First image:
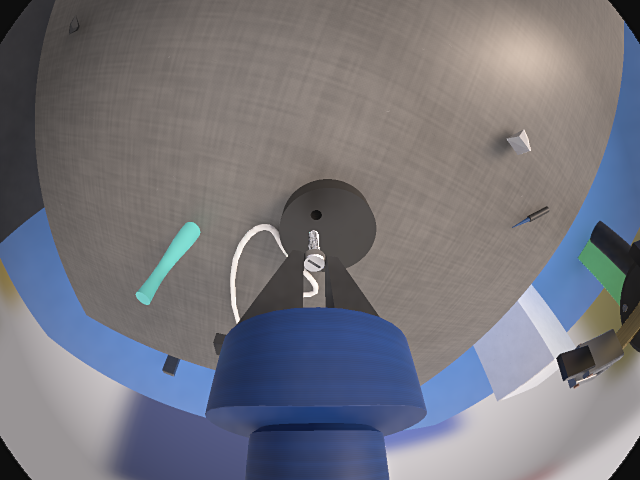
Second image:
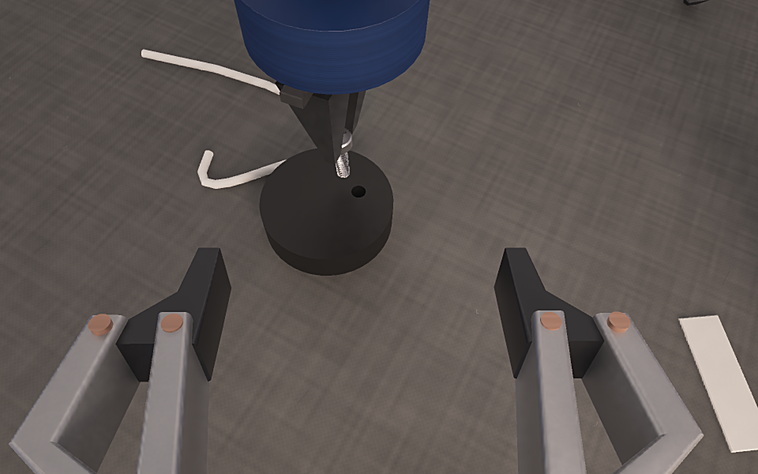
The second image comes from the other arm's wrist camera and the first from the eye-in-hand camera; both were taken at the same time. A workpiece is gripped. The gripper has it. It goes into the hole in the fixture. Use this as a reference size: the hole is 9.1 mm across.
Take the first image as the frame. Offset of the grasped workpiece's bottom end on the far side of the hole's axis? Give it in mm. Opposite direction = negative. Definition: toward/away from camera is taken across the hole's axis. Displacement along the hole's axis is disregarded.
9.5

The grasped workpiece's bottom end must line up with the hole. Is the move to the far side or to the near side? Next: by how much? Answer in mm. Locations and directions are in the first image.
9.5 mm to the near side

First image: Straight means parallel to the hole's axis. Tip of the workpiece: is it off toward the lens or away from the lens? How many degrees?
Toward the lens, 3°

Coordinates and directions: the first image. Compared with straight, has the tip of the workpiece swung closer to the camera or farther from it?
closer

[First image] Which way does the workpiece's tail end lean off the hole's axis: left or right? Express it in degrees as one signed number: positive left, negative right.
-1
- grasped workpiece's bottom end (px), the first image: [313, 234]
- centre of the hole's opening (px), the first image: [316, 215]
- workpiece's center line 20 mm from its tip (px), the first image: [313, 250]
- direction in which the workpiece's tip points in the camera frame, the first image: [-0.04, -0.58, 0.81]
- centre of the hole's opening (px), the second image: [358, 191]
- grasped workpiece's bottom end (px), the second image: [343, 172]
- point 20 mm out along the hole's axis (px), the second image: [358, 172]
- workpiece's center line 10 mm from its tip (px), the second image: [342, 162]
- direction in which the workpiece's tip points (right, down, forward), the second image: [0.03, 0.48, 0.87]
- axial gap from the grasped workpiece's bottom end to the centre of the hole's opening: 14.0 mm
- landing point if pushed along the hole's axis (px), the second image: [344, 186]
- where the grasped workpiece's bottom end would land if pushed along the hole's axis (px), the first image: [313, 225]

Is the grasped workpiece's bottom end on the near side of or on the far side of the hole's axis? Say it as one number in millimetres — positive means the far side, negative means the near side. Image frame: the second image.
4.4

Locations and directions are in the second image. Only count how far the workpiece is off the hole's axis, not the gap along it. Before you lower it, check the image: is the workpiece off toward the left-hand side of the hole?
Yes

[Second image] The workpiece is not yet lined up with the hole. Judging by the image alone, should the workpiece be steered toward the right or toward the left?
Toward the right
